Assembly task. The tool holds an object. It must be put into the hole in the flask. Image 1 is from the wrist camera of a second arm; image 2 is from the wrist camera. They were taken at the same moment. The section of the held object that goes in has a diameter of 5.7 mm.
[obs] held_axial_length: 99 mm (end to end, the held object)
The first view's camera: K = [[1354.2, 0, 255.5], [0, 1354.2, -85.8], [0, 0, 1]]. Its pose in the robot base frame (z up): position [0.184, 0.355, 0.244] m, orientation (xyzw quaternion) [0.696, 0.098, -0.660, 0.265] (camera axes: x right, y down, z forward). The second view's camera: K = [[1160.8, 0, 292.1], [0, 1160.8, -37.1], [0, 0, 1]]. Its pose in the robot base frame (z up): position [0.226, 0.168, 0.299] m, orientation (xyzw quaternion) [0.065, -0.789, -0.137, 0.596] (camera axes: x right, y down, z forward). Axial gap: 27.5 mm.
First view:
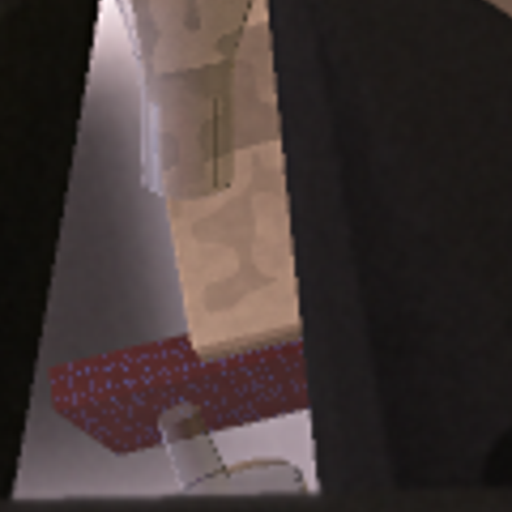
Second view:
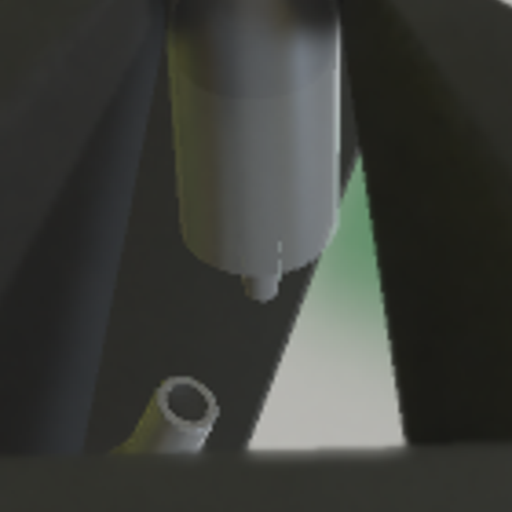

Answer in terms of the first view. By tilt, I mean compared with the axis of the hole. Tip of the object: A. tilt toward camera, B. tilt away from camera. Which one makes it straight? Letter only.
A
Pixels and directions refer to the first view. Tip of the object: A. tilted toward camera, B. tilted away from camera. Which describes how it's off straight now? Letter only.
B
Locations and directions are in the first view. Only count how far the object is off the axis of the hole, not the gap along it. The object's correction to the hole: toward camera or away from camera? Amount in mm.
Away from camera, 1.5 mm.
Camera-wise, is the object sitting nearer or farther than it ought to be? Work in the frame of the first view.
nearer
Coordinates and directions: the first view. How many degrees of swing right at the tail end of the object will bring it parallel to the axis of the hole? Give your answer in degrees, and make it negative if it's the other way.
-21
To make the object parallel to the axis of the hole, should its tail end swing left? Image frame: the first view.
Yes
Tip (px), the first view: (176, 413)
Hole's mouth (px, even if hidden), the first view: (187, 182)
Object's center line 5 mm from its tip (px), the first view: (193, 453)
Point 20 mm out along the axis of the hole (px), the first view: (189, 346)
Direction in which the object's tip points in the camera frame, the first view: [-0.37, -0.92, -0.08]
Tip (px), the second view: (261, 288)
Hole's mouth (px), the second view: (187, 402)
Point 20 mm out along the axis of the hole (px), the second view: (236, 312)
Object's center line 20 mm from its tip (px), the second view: (258, 175)
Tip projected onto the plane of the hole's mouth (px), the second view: (191, 414)
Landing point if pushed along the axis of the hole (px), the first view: (173, 188)
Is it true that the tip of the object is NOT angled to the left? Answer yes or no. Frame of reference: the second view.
yes
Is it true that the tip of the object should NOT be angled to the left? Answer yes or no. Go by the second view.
no
